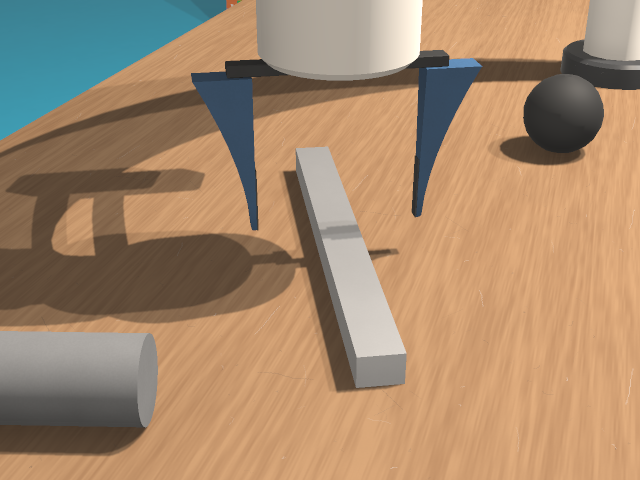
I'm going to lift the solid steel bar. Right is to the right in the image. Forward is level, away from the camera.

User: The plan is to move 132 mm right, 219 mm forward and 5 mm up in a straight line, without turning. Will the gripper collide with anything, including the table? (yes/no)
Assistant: yes
